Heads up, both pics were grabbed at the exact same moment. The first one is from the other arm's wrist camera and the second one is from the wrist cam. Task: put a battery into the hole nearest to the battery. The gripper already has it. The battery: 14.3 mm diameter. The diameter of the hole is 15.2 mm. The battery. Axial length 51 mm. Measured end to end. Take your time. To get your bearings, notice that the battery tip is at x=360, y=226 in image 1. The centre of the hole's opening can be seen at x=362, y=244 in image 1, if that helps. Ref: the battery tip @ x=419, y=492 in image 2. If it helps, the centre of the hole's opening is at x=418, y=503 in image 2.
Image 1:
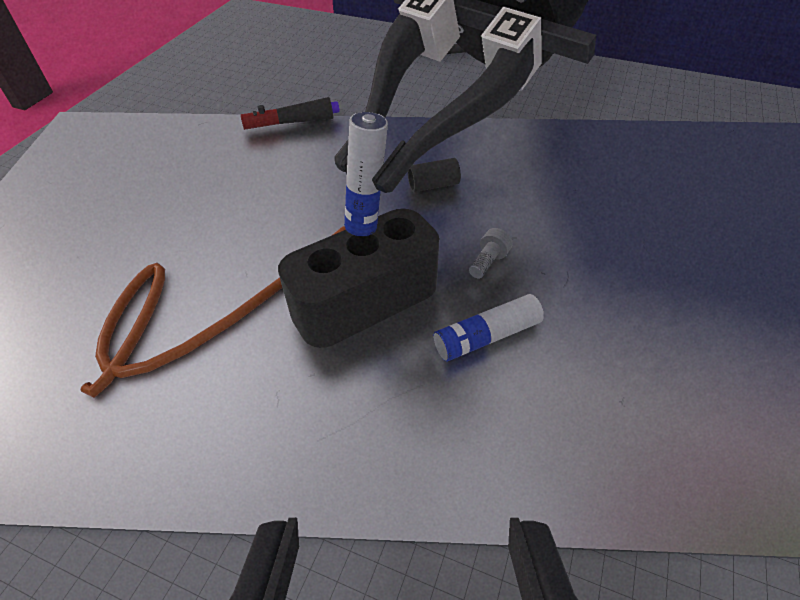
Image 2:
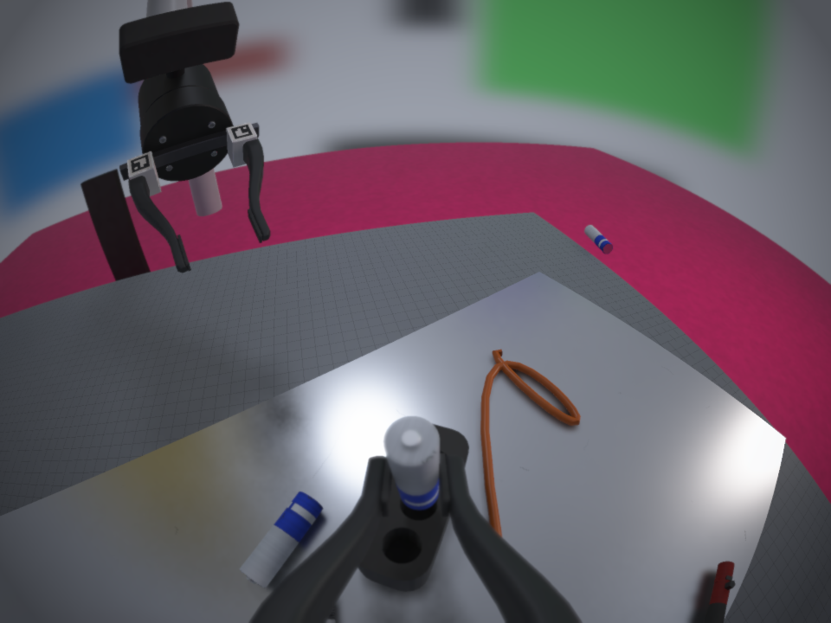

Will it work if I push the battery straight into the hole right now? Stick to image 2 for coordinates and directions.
No. Tilt the battery's tail end 3 deg to the right and 8 deg away from the viewer, pivoting on its tip. Then guide it straight in.
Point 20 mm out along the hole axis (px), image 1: x=359, y=210
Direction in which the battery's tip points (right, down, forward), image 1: [-0.12, 0.70, 0.70]
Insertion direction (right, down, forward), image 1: [0.01, 0.65, 0.76]
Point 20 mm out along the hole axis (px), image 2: x=419, y=483
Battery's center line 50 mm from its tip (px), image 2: x=410, y=439
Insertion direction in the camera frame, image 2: [0.00, 0.79, 0.61]
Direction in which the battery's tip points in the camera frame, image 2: [0.05, 0.70, 0.71]
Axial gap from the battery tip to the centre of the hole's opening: 10.9 mm
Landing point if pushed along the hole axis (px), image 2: x=419, y=502
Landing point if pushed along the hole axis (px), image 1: x=362, y=244
